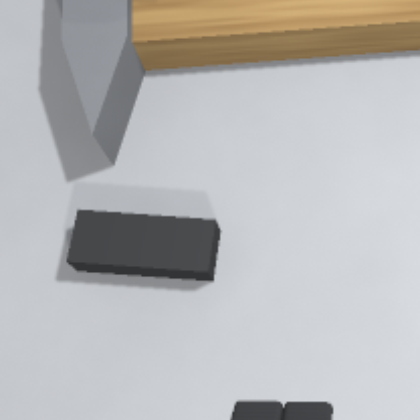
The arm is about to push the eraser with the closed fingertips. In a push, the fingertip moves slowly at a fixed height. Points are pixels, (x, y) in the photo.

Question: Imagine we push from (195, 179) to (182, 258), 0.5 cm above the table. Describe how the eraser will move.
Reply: It slides, and turns clockwise by about 45° (seen from above).

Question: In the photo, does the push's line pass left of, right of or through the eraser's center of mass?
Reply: Right of it

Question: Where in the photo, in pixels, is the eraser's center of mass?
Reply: (146, 245)

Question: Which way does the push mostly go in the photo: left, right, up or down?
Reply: down
